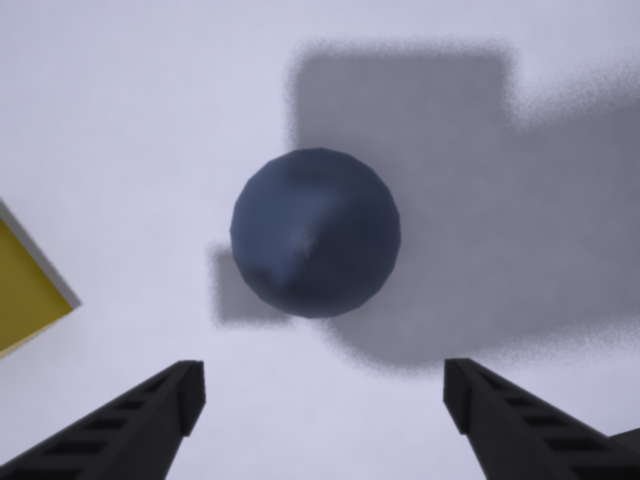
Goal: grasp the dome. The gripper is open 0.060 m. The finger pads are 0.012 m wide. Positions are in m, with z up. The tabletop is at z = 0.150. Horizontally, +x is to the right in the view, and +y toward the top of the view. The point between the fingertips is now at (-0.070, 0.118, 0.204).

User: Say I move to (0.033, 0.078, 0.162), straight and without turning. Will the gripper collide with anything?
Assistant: No
